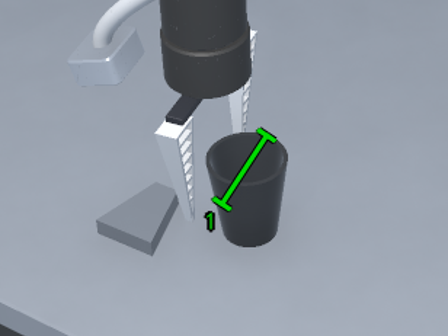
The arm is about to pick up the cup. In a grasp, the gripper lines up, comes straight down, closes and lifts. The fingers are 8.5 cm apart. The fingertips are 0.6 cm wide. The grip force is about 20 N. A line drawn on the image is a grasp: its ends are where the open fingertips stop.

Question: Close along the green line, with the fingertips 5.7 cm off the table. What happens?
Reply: It's held firmly, and lifts cleanly.
